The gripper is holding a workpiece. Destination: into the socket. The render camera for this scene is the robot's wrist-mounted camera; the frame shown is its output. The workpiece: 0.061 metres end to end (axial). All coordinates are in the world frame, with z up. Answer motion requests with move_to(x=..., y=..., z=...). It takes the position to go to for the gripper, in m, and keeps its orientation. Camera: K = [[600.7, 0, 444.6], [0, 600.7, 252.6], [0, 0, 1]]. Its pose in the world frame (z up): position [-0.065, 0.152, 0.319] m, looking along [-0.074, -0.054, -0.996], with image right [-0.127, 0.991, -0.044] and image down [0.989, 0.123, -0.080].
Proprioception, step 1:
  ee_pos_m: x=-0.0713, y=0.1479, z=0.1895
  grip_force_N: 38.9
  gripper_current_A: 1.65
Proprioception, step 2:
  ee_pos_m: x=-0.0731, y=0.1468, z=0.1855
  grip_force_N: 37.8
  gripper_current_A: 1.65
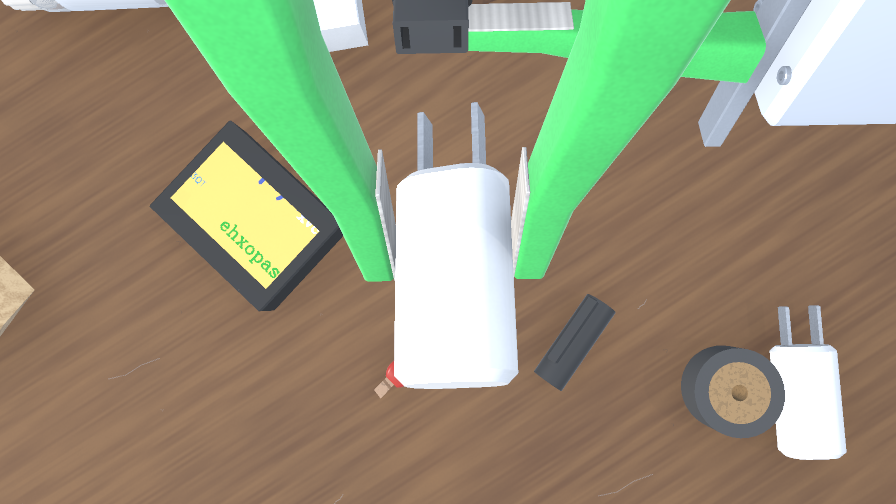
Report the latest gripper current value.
1.65 A
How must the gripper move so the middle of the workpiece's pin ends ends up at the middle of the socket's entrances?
move_to(x=-0.0933, y=0.1391, z=0.1789)
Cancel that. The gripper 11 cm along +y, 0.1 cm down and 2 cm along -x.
move_to(x=-0.0931, y=0.2568, z=0.1845)
